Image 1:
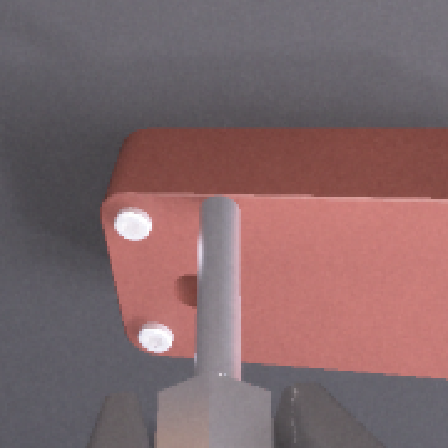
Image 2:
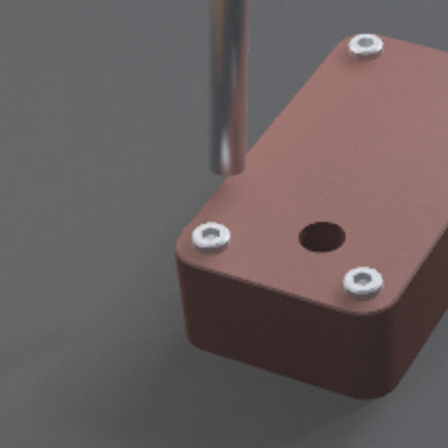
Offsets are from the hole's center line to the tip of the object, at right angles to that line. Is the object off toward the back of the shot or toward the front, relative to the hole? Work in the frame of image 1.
Toward the front

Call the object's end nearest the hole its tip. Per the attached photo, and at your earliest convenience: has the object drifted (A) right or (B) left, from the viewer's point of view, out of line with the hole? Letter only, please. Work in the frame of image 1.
A

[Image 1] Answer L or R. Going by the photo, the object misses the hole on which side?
R

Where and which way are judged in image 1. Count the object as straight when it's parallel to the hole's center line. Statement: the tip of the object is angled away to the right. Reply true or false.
false
